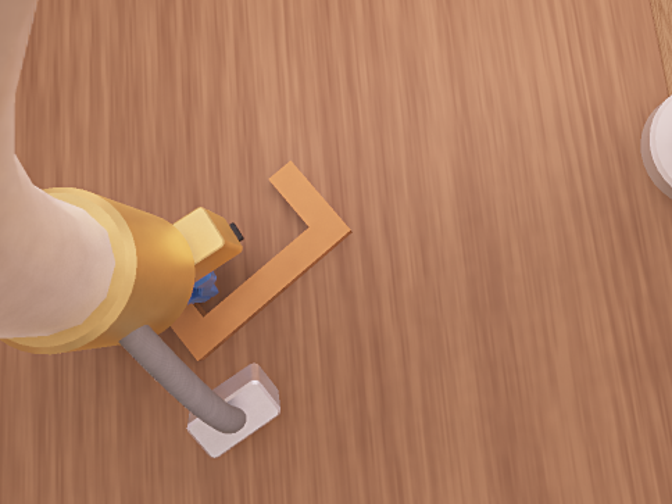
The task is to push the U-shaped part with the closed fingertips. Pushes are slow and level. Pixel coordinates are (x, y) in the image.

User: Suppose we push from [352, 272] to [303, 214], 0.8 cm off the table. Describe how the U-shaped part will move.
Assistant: It slides, and turns counterclockwise by about 25° (seen from above).
